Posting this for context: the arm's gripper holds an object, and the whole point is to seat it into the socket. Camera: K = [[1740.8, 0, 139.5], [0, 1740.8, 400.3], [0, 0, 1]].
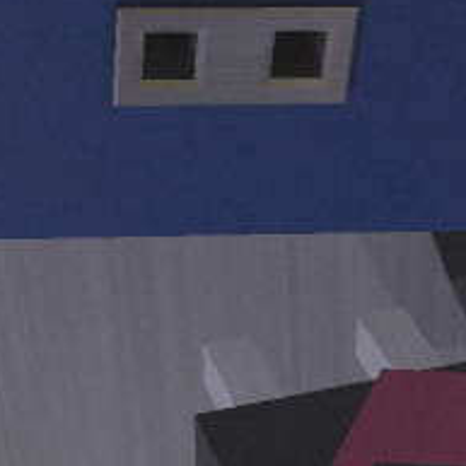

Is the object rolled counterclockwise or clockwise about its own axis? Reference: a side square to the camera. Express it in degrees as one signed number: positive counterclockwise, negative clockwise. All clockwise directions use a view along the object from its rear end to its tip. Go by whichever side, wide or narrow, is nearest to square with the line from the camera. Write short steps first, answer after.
Across its tip, its midline runs from (203, 364) to (401, 327)
Square to the camera, that would run from (214, 399) to (393, 290)
So it's rolled about 26° clockwise
=> -26
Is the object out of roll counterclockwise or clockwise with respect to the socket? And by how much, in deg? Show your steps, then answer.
Across its tip, its midline runs from (203, 364) to (401, 327)
Matched to the socket, that would run from (203, 358) to (400, 333)
So it's rolled about 4° counterclockwise
=> Counterclockwise, 4 degrees
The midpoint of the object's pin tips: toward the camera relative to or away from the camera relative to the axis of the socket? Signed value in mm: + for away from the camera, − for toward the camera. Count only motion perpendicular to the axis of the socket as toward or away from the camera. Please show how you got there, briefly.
Tip at (303, 345), socket at (235, 59)
Gap along the axis ≈ 40.4 mm
Pushed straight in, it lands at (230, 65)
Its miss has a component of 3.8 px away from the camera
Scale that way ≈ 9.38 px/mm
Offset = 3.8 / 9.38 = 0.4 mm
=> 0.4
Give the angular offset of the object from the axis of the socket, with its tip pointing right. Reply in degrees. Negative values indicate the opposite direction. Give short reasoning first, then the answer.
Tip at (303, 345)
10 mm back along its center line: (350, 422)
If it were straight, that would be at (327, 436)
The difference has a component of 26.3 px right
At about 14.28 px/mm, that's 26.3 / 14.28 = 1.8 mm
Its rear end leans asin(1.8 / 10) = 10° that way, so its tip points left
=> -10
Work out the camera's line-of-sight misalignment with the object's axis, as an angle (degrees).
39 degrees
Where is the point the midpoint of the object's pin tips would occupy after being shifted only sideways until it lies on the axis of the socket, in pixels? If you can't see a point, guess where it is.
(309, 339)
